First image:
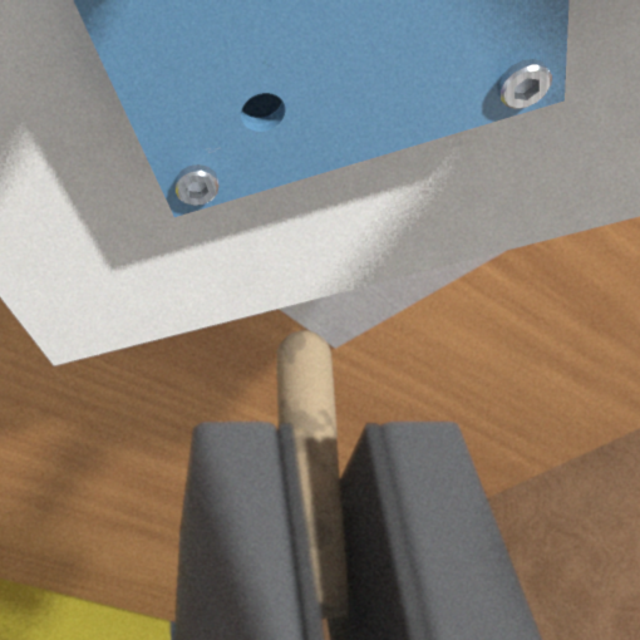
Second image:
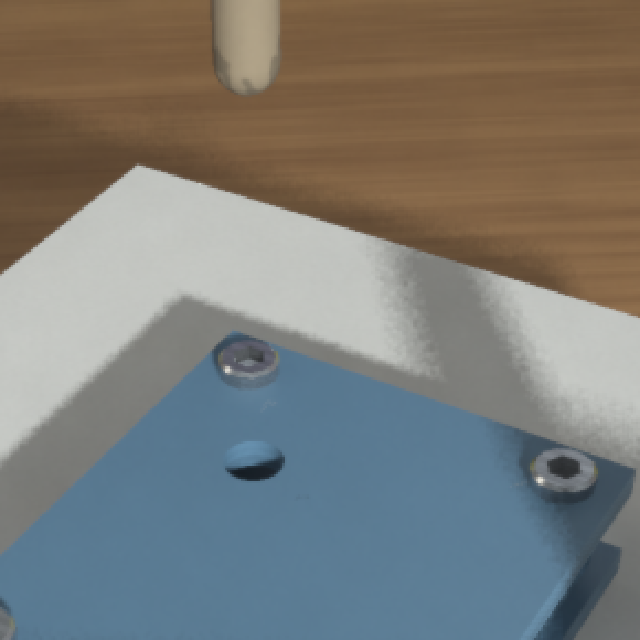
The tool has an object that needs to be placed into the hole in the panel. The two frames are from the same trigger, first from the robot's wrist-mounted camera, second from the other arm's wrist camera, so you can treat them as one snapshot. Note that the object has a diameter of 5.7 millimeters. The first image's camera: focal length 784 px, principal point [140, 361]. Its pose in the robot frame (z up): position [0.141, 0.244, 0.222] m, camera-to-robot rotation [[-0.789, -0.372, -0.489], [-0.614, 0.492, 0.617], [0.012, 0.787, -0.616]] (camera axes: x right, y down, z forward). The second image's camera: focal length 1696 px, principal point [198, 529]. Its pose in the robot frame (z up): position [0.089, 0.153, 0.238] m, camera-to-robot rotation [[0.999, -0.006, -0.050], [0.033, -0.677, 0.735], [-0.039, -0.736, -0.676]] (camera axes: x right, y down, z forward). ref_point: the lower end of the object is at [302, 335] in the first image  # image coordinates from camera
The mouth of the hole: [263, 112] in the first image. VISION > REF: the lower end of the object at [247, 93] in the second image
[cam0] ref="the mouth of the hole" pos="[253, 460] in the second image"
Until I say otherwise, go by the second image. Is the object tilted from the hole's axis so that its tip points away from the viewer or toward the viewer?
Toward

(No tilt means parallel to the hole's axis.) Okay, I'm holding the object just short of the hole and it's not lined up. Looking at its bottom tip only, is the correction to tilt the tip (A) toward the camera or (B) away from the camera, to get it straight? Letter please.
B

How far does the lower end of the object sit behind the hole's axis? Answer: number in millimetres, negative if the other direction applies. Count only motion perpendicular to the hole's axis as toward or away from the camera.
0.0

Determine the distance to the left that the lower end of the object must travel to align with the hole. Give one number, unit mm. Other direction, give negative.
0.2
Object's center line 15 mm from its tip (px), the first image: [308, 462]
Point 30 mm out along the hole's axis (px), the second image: [248, 204]
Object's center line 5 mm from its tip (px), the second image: [246, 35]
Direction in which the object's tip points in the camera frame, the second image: [0.04, 0.82, 0.57]
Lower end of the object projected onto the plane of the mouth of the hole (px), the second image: [255, 460]
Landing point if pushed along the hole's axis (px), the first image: [262, 112]
